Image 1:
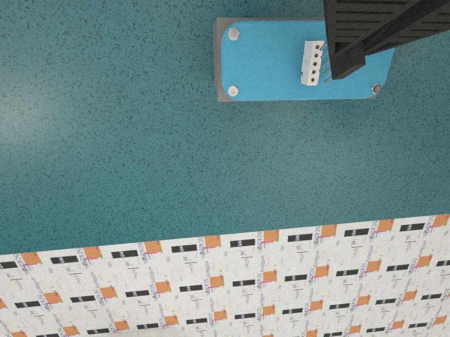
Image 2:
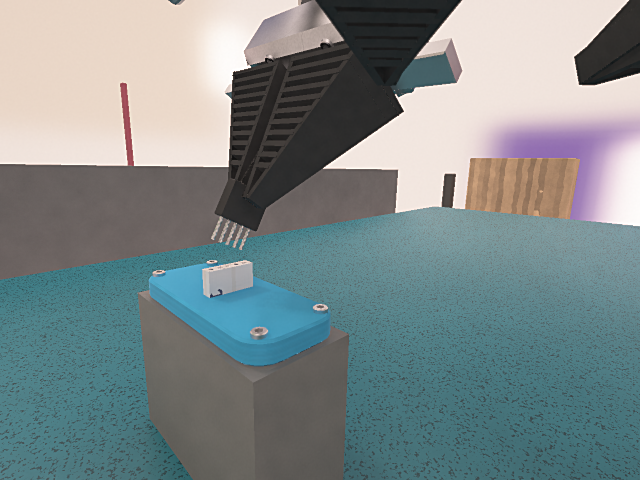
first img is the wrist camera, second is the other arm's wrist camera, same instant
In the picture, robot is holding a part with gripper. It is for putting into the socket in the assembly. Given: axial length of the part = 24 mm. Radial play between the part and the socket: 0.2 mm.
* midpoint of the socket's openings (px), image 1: (315, 63)
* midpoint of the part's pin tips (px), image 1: (322, 65)
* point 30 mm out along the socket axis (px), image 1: (348, 70)
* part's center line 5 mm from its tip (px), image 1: (328, 60)
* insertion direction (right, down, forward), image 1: [-0.07, -0.45, 0.89]
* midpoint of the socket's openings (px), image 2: (228, 265)
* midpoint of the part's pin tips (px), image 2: (227, 244)
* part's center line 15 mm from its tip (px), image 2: (242, 208)
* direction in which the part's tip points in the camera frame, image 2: [-0.36, 0.93, -0.09]
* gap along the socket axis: 8.4 mm
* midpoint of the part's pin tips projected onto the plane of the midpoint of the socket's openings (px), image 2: (227, 265)
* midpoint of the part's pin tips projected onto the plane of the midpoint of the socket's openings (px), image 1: (315, 64)
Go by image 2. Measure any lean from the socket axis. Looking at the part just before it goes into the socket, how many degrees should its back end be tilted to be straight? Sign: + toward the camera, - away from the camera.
+12°
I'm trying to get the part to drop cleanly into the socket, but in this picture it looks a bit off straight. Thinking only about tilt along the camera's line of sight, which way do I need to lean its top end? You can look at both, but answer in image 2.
Toward the camera
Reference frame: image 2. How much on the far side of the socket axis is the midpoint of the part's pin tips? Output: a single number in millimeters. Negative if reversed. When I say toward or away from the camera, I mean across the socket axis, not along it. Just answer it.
-0.1
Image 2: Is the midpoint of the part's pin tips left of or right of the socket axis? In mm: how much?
left, 0.1 mm
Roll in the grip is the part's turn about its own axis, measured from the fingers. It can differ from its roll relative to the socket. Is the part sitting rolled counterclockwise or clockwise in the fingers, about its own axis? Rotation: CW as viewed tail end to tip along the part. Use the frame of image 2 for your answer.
counterclockwise
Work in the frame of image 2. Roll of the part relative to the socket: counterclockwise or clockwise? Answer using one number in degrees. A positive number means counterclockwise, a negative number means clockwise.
5
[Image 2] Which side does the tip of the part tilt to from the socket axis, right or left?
left
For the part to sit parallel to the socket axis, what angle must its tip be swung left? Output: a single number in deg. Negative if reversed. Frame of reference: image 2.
-24
